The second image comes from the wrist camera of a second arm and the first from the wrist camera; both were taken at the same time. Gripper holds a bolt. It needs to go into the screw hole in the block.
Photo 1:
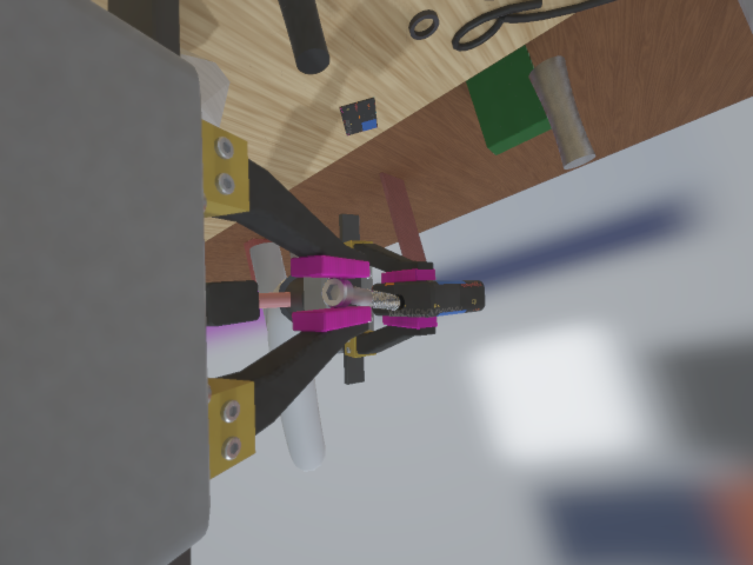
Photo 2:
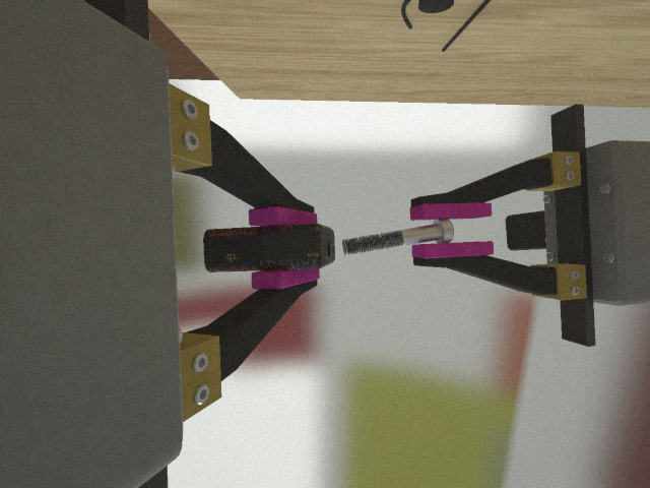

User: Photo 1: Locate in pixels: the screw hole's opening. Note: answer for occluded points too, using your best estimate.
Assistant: (398, 302)
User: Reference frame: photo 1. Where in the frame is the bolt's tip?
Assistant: (393, 302)
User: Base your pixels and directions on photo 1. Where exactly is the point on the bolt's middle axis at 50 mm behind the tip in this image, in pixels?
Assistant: (335, 292)
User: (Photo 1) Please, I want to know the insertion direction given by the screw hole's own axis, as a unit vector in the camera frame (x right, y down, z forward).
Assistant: [0.71, -0.01, 0.70]
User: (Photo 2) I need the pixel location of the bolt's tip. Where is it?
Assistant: (344, 247)
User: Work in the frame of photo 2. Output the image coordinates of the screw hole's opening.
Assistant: (328, 248)
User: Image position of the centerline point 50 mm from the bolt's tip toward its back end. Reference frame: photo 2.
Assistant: (444, 230)
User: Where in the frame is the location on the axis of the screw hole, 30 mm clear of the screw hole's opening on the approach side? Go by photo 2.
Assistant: (395, 245)
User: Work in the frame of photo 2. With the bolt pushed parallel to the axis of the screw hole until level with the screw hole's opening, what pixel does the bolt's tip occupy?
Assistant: (329, 248)
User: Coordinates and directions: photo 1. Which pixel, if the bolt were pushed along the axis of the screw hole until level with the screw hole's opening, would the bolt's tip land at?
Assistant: (402, 301)
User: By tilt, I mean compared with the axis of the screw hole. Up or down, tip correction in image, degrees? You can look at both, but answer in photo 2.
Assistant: Up 7°
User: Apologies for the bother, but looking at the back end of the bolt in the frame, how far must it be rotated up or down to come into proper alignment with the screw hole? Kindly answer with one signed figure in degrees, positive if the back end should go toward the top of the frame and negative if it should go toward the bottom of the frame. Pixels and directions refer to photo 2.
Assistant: -7°
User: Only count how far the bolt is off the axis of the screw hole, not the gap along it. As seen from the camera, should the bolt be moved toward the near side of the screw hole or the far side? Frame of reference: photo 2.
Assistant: near
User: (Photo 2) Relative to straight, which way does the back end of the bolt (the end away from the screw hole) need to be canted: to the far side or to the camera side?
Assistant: Camera side
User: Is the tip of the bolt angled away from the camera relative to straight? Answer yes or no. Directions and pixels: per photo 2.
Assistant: no
